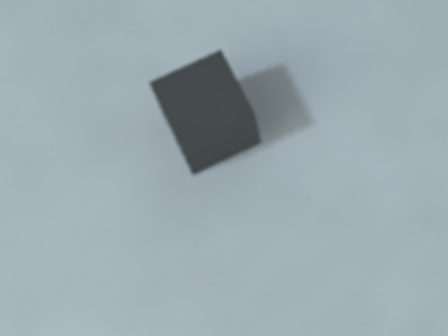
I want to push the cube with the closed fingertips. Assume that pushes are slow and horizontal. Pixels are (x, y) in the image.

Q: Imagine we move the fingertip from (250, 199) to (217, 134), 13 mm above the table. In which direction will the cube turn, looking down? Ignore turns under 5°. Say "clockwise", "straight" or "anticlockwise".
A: straight
